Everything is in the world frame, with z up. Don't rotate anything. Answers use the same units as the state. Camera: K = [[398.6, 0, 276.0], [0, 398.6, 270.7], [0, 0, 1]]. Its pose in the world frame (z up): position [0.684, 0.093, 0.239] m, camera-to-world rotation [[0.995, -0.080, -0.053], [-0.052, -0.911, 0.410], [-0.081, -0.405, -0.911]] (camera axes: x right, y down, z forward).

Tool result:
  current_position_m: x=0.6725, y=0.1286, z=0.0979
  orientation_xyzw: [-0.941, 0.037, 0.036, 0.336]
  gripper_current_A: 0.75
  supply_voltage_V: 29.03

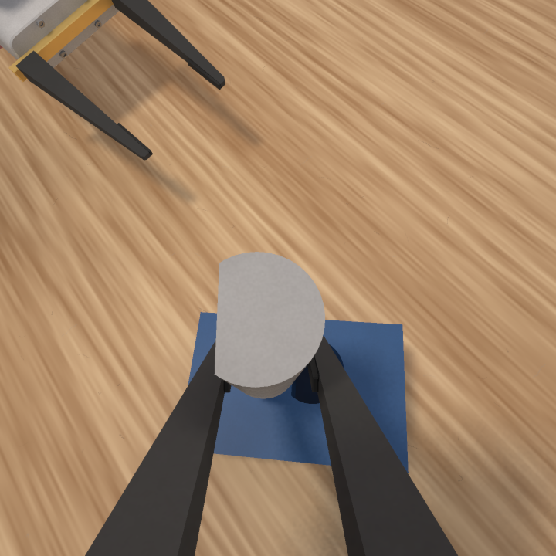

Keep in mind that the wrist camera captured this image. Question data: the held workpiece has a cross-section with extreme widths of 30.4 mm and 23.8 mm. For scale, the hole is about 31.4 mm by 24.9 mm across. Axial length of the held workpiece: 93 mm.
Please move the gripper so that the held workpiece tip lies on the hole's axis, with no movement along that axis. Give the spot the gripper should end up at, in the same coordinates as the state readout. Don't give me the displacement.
x=0.6936, y=0.1278, z=0.0979
